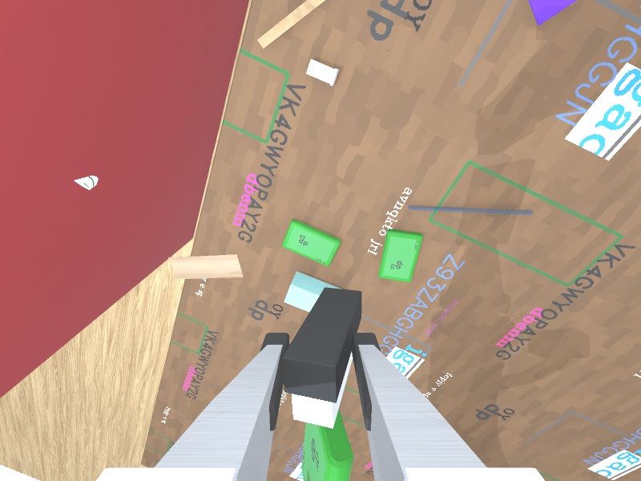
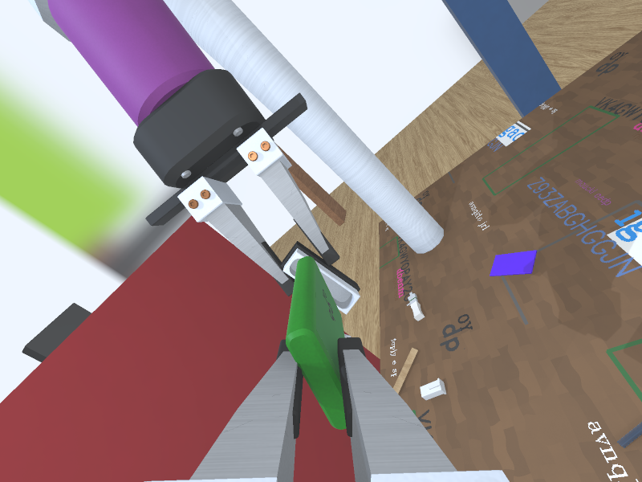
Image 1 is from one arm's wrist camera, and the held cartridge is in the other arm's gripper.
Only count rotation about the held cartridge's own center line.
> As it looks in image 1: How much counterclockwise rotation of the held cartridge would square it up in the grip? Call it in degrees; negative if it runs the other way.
23

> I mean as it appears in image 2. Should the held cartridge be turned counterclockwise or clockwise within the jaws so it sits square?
clockwise

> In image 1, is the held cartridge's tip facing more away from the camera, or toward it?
toward
